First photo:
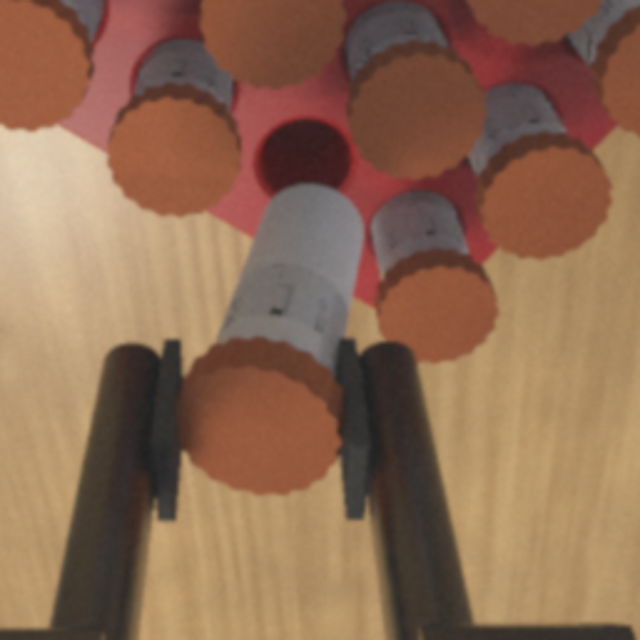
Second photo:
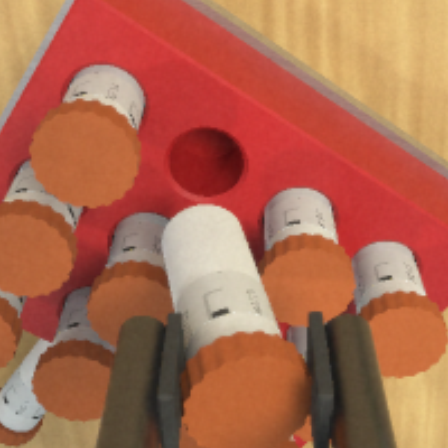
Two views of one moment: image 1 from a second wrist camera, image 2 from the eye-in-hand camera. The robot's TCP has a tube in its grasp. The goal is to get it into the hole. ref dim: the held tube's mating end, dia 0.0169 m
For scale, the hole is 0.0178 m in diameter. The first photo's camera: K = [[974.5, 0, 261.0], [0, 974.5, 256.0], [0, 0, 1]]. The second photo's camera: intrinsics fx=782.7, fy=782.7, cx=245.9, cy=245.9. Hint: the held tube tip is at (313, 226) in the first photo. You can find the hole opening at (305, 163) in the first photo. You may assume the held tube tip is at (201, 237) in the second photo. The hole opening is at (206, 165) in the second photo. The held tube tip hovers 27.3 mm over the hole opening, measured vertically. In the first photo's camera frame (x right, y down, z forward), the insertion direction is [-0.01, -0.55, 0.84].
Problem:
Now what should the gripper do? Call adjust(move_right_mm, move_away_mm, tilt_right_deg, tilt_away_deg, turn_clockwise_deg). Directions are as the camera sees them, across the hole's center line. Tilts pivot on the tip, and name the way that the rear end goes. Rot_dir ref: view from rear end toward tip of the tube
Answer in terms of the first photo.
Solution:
adjust(-0.3, 2.6, 11, 1, 0)
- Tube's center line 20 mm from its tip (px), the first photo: (293, 295)
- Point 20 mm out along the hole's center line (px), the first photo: (310, 218)
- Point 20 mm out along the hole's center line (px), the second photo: (202, 209)
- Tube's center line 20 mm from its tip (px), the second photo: (217, 294)
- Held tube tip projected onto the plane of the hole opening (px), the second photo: (206, 175)
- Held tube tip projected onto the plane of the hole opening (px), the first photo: (305, 151)
